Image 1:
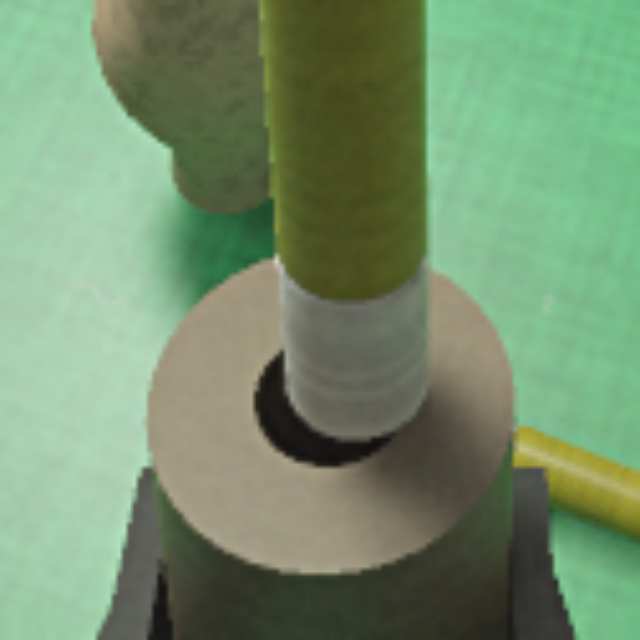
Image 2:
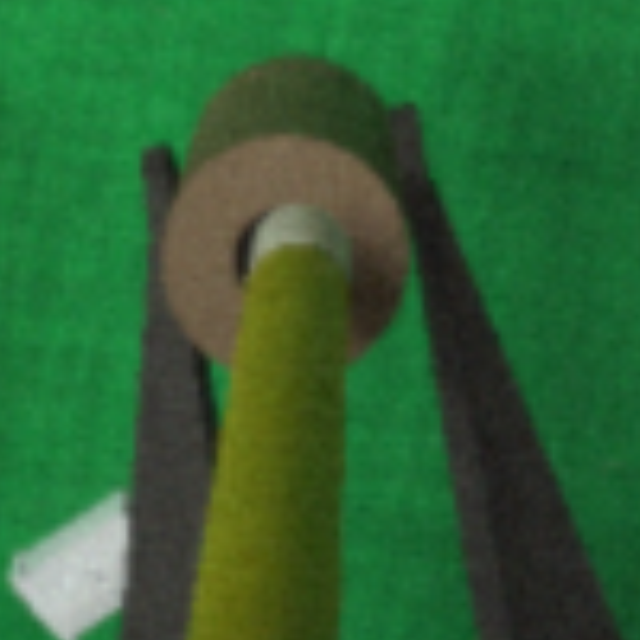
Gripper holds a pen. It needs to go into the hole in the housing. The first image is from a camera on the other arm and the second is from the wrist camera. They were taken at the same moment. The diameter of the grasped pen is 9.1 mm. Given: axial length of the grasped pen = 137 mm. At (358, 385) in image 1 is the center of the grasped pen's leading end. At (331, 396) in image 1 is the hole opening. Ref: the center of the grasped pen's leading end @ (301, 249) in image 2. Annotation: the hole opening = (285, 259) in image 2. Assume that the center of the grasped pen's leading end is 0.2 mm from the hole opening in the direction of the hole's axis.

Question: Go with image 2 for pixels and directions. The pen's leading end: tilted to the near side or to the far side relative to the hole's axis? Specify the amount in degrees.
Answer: 0 degrees
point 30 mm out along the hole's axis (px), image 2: (272, 366)
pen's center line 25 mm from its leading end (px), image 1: (347, 104)
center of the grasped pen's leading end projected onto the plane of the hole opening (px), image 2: (301, 248)

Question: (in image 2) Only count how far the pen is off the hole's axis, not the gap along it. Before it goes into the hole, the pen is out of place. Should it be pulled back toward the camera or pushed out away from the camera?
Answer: Pushed out

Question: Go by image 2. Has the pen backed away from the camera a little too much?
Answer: No
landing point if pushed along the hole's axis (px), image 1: (358, 386)
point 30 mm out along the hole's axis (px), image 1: (313, 51)
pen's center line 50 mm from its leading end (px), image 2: (282, 444)
